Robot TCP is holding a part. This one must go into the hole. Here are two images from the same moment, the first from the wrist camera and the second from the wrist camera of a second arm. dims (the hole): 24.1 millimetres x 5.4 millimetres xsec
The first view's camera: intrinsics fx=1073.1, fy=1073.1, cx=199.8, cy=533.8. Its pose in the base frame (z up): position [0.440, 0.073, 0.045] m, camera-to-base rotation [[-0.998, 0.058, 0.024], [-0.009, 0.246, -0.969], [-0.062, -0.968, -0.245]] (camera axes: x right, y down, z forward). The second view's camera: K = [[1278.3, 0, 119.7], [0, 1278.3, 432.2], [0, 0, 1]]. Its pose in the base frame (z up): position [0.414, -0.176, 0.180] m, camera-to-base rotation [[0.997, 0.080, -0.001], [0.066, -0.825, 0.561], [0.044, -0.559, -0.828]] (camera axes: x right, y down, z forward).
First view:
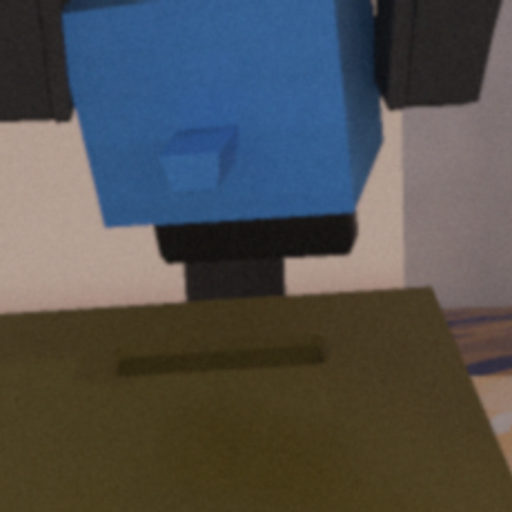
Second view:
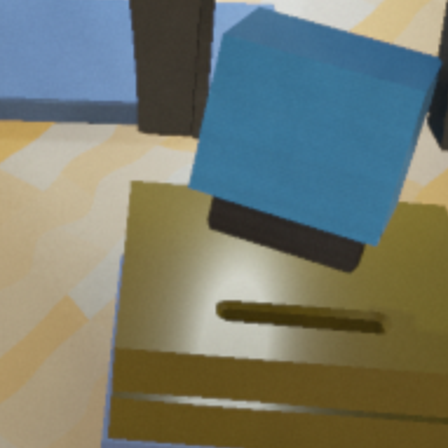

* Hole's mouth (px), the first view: [219, 354]
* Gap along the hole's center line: 11 mm
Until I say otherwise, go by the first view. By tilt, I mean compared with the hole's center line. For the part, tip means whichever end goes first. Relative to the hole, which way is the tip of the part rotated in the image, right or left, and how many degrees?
Right, 7 degrees
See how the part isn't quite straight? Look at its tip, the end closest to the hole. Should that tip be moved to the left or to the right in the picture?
Left
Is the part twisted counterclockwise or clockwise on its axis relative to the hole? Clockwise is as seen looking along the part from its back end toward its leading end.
Clockwise
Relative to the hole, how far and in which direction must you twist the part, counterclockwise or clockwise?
Twist it 17° counterclockwise.
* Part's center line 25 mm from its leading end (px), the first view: [220, 13]
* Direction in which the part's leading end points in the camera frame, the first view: [0.18, 0.78, 0.60]
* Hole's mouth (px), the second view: [304, 316]
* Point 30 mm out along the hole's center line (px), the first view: [204, 87]
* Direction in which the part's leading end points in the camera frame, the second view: [-0.19, 0.83, 0.53]
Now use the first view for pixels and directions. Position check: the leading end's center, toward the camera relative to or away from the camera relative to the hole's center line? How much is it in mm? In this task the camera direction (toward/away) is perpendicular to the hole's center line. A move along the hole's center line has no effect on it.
Away, 2 mm
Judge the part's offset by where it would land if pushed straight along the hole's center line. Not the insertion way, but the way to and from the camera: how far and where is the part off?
2 mm too far from the camera
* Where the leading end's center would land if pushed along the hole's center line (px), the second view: [271, 319]
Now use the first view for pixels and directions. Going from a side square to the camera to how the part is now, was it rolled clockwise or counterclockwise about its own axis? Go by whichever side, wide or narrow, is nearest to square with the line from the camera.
Clockwise
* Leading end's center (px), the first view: [258, 253]
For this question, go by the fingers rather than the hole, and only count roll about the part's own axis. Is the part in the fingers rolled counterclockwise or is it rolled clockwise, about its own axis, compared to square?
Clockwise
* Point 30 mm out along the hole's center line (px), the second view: [335, 118]
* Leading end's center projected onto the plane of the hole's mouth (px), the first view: [261, 344]
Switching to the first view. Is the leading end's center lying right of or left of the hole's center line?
Right
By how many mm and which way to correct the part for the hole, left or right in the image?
5 mm left
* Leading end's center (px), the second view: [281, 247]
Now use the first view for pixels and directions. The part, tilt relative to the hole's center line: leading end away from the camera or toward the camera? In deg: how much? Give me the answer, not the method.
0°
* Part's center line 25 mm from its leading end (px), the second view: [329, 75]
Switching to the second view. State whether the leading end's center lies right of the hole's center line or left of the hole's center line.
Left
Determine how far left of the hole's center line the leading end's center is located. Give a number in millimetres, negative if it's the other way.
5
